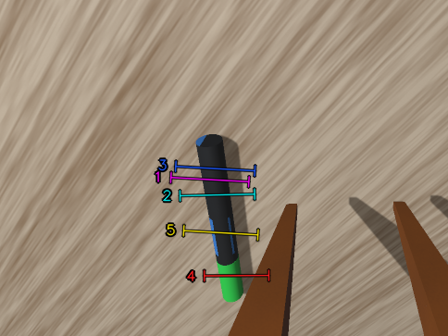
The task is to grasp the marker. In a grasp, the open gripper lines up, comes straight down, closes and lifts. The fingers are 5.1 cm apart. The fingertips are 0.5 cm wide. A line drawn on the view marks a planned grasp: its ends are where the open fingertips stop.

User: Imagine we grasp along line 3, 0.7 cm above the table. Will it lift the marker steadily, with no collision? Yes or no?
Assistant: Yes
